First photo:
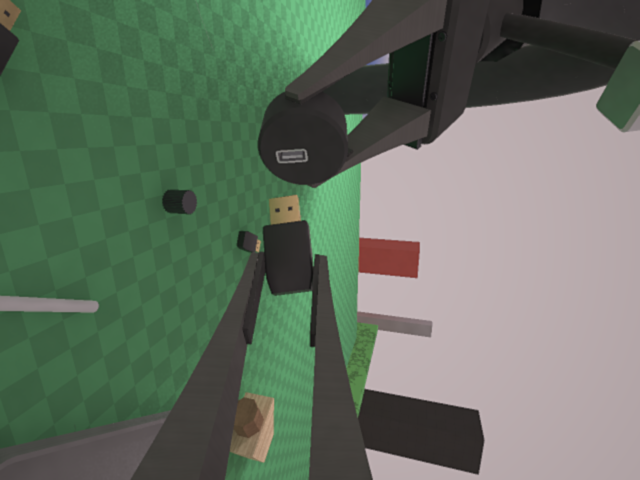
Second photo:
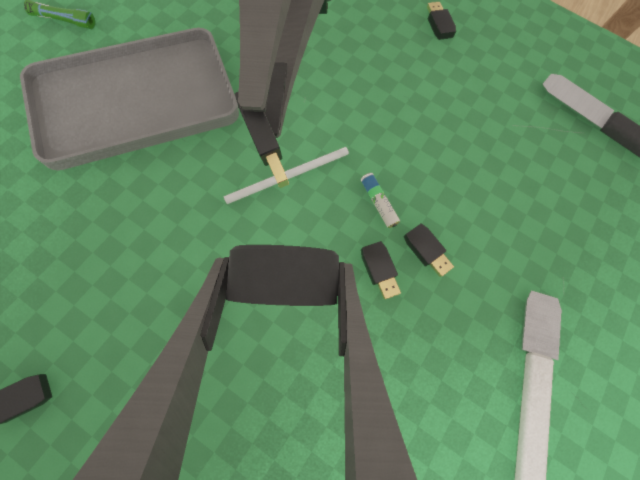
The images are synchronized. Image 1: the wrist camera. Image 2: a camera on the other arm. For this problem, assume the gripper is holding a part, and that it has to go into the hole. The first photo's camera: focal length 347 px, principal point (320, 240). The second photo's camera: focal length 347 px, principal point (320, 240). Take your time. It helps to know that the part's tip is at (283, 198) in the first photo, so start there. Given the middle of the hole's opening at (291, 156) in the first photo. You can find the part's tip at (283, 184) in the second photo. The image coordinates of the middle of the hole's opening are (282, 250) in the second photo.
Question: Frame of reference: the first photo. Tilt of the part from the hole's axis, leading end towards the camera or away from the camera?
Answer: Towards
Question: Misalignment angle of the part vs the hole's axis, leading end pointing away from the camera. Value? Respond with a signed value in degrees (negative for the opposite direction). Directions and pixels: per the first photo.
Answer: -24
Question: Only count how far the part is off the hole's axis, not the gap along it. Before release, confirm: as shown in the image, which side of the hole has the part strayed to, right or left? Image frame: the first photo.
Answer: Left
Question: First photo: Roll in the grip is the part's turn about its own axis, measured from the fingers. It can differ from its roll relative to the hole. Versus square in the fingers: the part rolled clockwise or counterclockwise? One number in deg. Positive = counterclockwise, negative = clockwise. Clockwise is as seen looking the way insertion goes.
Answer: +6
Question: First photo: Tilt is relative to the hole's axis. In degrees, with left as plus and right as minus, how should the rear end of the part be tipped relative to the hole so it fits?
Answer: +12°
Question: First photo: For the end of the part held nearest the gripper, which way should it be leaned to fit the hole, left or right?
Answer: left
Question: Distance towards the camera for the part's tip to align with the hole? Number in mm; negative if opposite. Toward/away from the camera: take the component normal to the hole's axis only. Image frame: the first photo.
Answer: +1.5
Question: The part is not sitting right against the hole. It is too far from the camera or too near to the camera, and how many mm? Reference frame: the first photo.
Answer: Too far from the camera, by 1.5 mm.
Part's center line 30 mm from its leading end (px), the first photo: (290, 268)
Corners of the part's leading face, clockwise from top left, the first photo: (268, 198), (296, 194), (298, 198), (270, 202)
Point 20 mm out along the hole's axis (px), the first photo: (288, 183)
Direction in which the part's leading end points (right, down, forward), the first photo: [-0.11, -0.96, 0.27]
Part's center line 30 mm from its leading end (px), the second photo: (255, 118)
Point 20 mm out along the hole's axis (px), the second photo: (285, 202)
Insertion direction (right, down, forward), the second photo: [-0.04, 0.99, -0.11]
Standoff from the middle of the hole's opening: 28.1 mm
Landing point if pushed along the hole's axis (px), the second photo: (279, 250)
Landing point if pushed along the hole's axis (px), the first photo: (289, 158)
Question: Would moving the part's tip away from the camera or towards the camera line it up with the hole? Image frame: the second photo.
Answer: Towards
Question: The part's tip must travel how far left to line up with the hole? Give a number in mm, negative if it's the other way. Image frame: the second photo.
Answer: -1.0
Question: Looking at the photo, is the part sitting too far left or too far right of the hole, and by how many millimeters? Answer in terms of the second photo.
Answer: Too far left, 1.0 mm
